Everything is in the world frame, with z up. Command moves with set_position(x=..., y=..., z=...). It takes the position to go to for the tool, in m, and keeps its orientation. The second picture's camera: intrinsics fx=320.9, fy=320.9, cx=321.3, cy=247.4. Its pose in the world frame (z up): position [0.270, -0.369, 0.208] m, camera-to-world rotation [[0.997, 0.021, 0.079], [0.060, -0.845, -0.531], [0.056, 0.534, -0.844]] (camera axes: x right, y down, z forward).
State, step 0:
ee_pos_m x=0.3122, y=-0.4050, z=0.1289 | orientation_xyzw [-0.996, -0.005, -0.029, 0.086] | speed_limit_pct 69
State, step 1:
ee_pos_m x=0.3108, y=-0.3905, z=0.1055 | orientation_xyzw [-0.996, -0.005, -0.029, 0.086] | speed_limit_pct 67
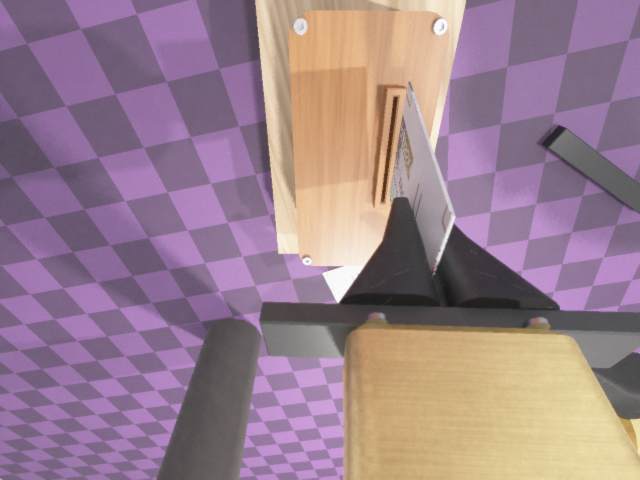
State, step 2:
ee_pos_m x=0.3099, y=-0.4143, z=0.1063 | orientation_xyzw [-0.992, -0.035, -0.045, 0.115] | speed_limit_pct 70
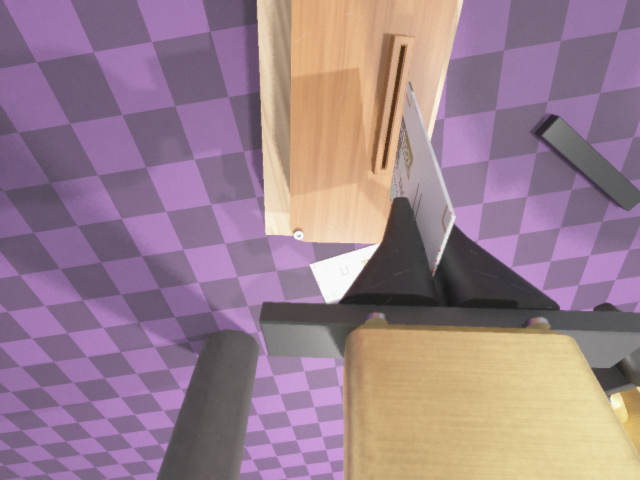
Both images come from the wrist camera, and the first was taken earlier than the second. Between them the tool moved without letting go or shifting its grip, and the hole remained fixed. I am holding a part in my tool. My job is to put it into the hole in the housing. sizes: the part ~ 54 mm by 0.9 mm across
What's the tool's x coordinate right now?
0.3099
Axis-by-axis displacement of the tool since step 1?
x=-0.0009, y=-0.0238, z=0.0008
